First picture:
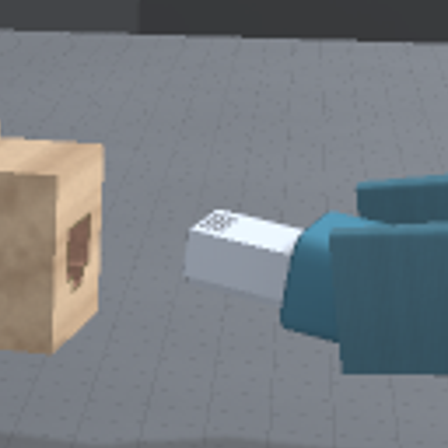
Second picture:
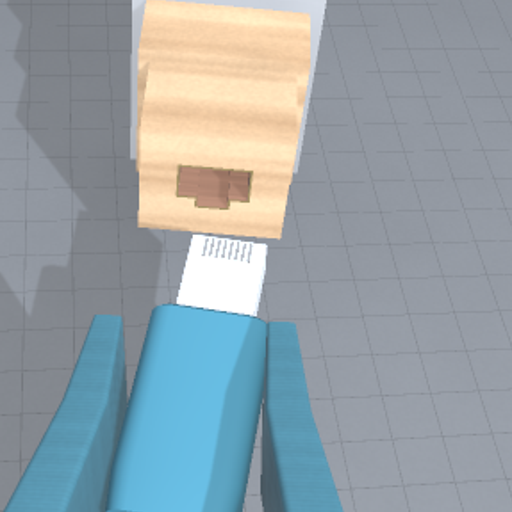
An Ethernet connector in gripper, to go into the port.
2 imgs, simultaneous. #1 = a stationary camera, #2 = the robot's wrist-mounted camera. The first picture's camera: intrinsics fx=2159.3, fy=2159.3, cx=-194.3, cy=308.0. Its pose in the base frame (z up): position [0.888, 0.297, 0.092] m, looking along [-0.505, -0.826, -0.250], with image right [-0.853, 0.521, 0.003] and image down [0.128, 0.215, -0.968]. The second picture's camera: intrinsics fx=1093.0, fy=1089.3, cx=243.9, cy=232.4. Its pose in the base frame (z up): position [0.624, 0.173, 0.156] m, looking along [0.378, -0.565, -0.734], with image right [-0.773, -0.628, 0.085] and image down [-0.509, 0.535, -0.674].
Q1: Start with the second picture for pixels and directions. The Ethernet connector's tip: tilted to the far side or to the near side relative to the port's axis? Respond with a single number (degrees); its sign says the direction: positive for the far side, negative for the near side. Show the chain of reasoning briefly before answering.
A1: Tip at (230, 250)
30 mm back along its center line: (192, 420)
If it were straight, that would be at (220, 409)
The difference has a component of 15.9 px to the far side
At about 3.92 px/mm, that's 15.9 / 3.92 = 4.1 mm
Its rear end leans asin(4.1 / 30) = 8° that way, so its tip points to the near side
Final answer: -8

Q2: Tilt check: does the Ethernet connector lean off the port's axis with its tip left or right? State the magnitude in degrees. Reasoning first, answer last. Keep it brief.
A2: Tip at (230, 250)
30 mm back along its center line: (192, 420)
If it were straight, that would be at (220, 409)
The difference has a component of 27.2 px left
At about 7.09 px/mm, that's 27.2 / 7.09 = 3.8 mm
Its rear end leans asin(3.8 / 30) = 7° that way, so its tip points right
Final answer: 7 degrees right

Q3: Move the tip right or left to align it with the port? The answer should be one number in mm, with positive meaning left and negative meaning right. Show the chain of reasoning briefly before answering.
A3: Tip at (230, 250), port at (214, 183)
Gap along the axis ≈ 16.0 mm
Pushed straight in, it lands at (234, 179)
Its miss has a component of 19.9 px right
Scale that way ≈ 5.94 px/mm
Offset = 19.9 / 5.94 = 3.4 mm
Final answer: 3.4

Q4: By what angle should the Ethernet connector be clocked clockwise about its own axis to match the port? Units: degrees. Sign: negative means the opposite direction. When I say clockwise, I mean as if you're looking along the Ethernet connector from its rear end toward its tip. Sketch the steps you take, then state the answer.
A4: Across its tip, its midline runs from (194, 245) to (266, 255)
Matched to the port, that would run from (194, 243) to (266, 256)
So it's rolled about 4° counterclockwise
Final answer: 4

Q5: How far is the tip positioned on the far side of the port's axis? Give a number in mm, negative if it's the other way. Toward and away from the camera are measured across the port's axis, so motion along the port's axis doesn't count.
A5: -1.4

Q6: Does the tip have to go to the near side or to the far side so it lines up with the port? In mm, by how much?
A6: 1.4 mm to the far side

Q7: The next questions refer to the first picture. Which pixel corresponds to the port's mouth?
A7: (78, 246)

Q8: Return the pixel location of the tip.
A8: (198, 241)

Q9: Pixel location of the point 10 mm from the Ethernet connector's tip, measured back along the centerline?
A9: (268, 259)

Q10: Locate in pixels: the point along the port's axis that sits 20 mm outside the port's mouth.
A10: (222, 259)

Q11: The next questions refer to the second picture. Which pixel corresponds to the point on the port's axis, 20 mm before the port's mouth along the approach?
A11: (207, 273)

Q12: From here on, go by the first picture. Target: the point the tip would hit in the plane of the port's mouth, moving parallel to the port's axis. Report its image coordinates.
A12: (84, 231)

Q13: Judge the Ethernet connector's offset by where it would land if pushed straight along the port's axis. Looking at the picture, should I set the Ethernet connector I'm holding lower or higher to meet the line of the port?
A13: lower

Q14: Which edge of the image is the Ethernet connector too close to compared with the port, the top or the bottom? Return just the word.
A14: top
